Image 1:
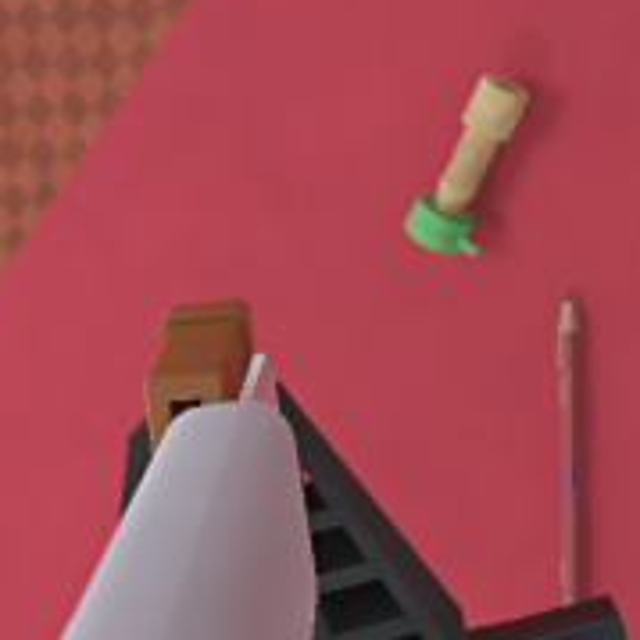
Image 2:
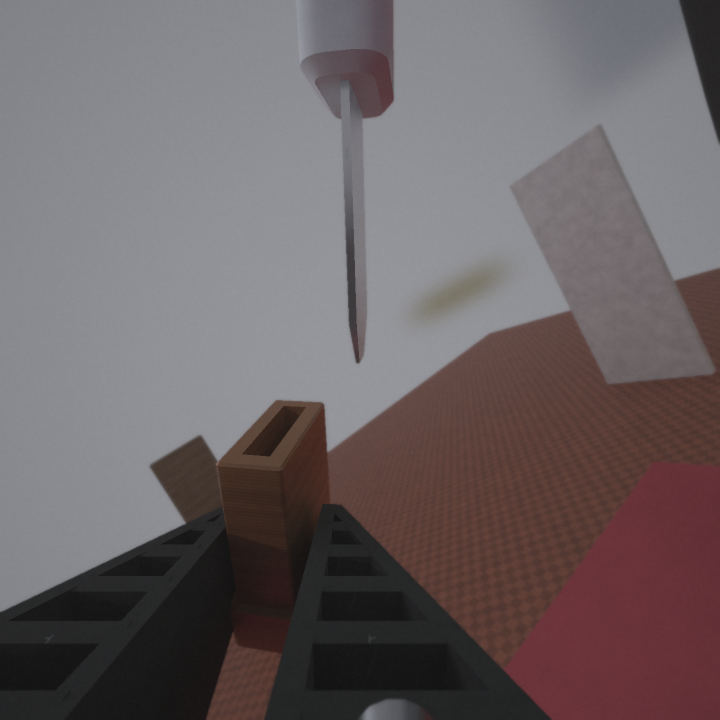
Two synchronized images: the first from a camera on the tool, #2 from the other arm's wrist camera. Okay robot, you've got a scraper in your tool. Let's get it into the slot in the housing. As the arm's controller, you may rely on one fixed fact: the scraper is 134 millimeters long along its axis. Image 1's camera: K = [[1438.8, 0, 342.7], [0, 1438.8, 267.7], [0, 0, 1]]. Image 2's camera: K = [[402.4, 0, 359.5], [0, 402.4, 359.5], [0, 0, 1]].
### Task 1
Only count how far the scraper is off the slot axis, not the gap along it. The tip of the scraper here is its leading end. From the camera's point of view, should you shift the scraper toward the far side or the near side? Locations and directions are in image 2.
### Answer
The near side

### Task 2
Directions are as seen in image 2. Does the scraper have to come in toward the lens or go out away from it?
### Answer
in

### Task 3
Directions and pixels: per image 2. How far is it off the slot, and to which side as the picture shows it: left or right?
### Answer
16.0 mm to the right

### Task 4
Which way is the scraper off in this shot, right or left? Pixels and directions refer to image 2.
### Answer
It's off to the right.

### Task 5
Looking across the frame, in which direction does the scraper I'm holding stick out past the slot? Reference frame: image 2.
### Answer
To the right.

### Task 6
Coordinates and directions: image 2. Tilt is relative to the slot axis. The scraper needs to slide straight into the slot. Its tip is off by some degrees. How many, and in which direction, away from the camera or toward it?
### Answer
3 degrees, toward the camera.
